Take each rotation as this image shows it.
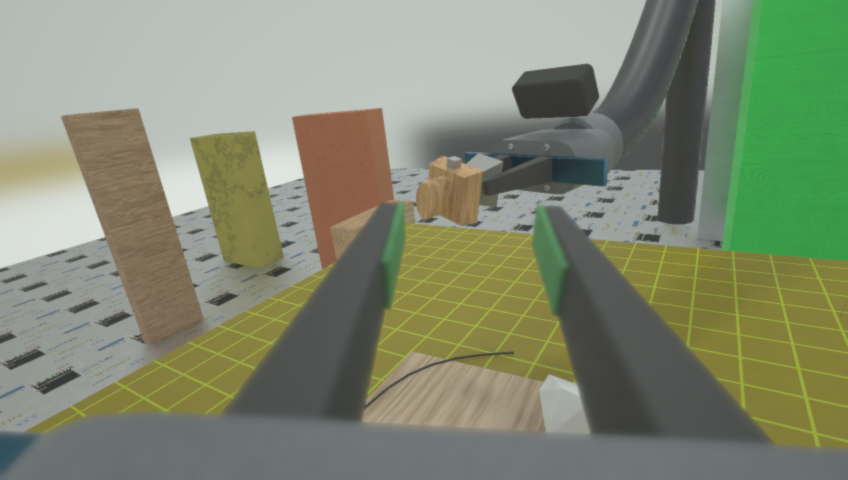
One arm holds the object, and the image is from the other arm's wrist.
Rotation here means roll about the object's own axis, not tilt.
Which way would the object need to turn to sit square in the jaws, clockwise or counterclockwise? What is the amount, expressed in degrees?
13° counterclockwise
